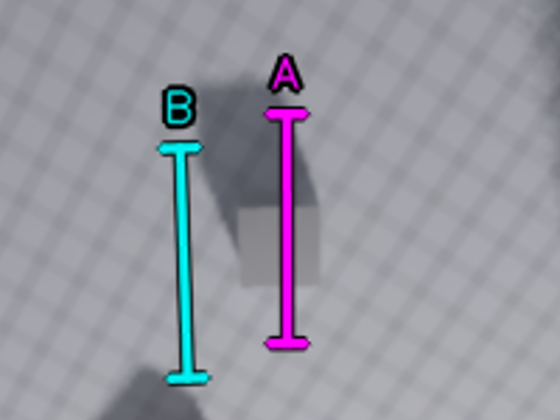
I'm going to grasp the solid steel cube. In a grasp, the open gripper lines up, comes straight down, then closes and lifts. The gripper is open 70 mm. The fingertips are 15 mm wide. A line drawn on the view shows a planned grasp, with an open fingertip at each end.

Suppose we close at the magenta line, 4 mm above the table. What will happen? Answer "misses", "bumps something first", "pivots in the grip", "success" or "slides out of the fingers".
success
